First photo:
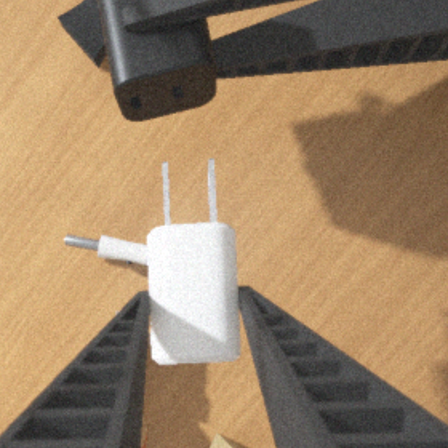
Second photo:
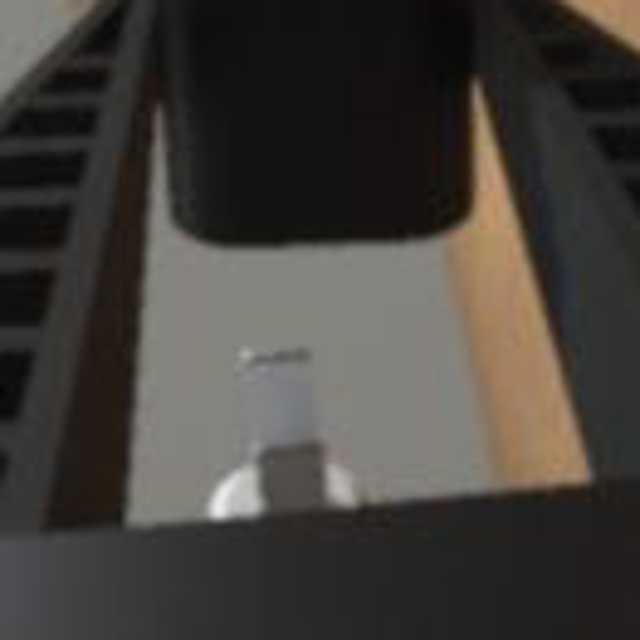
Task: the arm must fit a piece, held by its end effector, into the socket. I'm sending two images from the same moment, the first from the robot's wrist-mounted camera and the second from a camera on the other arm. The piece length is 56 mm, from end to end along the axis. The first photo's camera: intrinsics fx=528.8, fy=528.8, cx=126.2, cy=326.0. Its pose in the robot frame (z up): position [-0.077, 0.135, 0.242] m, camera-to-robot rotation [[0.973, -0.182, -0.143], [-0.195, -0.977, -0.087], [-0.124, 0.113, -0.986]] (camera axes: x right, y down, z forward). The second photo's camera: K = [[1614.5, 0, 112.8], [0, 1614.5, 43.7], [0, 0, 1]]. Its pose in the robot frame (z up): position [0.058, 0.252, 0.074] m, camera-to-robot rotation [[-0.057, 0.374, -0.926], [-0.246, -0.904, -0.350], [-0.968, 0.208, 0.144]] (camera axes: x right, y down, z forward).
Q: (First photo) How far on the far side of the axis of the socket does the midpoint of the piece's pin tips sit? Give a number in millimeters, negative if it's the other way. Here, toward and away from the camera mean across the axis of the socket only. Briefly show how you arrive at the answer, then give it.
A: The first photo: tip at (187, 163), socket at (156, 97)
The second photo: tip at (283, 396), socket at (310, 156)
Let g be the gap along the axis, d the offset away from the first photo's camera, and s the offset to the right in the first photo
s ≈ 5.2 mm
In the first photo it looks 18.6 mm out along the axis: 0.89 g + 0.45 d - 0.01 s = 18.6
In the second photo it looks -3.6 mm across the axis (right is positive): 1.0 d + 0.03 s = -3.6
Solving: g = 22.9 mm, d = -3.8 mm
So: -3.8

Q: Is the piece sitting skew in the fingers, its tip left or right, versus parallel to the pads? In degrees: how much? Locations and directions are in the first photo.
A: 0°

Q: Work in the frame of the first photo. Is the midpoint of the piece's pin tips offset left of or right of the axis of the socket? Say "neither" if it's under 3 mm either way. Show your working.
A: Tip at (187, 163), socket at (156, 97)
Gap along the axis ≈ 22.7 mm
Pushed straight in, it lands at (173, 86)
Its miss has a component of 18.4 px right
Scale that way ≈ 3.51 px/mm
Offset = 18.4 / 3.51 = 5.2 mm
So: Right

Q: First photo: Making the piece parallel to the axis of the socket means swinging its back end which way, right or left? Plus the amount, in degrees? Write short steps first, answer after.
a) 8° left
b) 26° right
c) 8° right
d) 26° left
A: Tip at (187, 163)
50 mm back along its center line: (195, 341)
If it were straight, that would be at (220, 338)
The difference has a component of 25.5 px left
At about 3.66 px/mm, that's 25.5 / 3.66 = 7.0 mm
Its back end leans asin(7.0 / 50) = 8° that way, so its tip points right
So: c

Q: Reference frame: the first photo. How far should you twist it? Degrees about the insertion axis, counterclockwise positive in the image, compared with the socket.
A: +3

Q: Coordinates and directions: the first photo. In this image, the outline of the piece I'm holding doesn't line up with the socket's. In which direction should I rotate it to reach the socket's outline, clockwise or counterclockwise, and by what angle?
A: Counterclockwise, 3°.
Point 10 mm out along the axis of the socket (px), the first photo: (162, 130)
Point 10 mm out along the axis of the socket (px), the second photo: (314, 251)
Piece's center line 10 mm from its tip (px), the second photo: (289, 473)
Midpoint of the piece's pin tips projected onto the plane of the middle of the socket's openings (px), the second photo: (271, 184)
